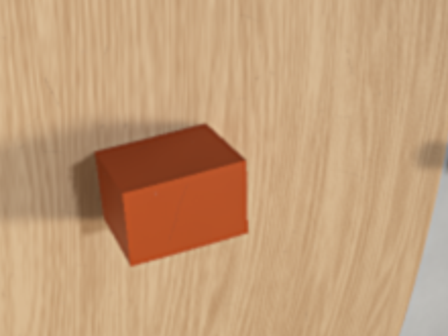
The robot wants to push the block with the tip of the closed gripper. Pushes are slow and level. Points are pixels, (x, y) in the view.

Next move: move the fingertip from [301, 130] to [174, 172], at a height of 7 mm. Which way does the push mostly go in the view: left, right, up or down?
left

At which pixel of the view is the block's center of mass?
[171, 191]

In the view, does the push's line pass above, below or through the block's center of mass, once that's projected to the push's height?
Through it

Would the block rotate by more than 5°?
No
